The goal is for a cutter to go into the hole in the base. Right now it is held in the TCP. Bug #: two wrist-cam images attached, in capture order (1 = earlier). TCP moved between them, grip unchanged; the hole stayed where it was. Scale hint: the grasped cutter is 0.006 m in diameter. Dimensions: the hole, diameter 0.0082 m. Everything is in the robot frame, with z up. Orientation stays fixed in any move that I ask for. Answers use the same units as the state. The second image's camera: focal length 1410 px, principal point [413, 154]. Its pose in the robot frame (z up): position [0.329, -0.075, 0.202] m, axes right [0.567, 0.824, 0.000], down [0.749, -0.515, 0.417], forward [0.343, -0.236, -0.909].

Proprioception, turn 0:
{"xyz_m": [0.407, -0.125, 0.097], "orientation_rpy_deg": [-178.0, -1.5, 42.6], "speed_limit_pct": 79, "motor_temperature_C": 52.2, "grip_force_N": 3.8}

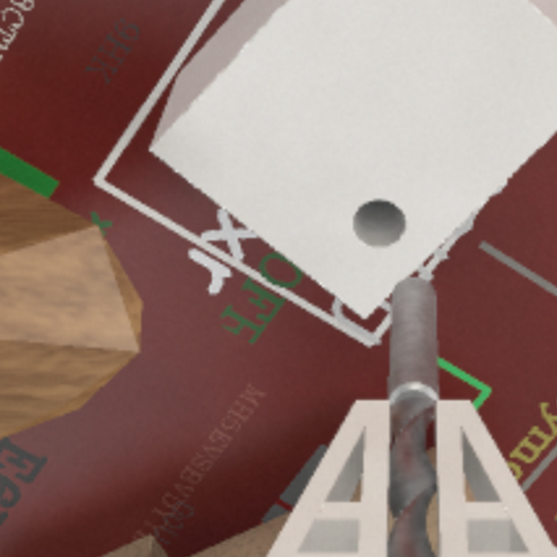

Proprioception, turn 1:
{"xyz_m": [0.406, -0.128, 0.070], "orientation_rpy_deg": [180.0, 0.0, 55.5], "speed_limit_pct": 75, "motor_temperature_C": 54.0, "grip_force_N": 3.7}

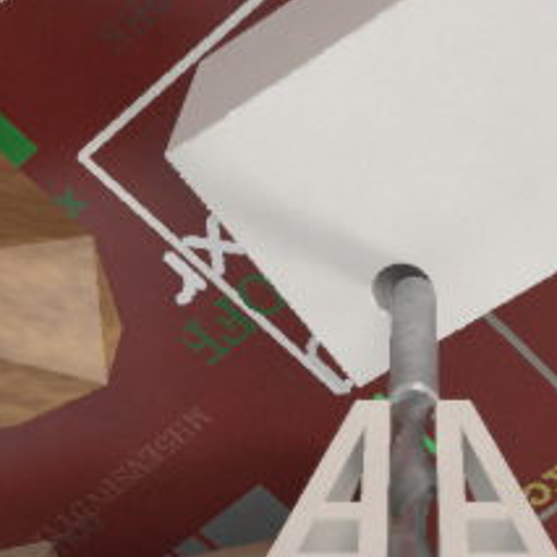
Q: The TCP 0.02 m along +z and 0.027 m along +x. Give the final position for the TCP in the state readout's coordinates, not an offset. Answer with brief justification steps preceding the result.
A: Now at [0.406, -0.128, 0.070]
Move by [0.027, 0.000, 0.020]
x: 0.406 + 0.027 = 0.433
y: -0.128 + 0.000 = -0.128
z: 0.070 + 0.020 = 0.090
Final answer: [0.433, -0.128, 0.090]
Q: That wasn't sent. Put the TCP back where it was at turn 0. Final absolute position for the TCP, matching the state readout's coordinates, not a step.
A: [0.407, -0.125, 0.097]
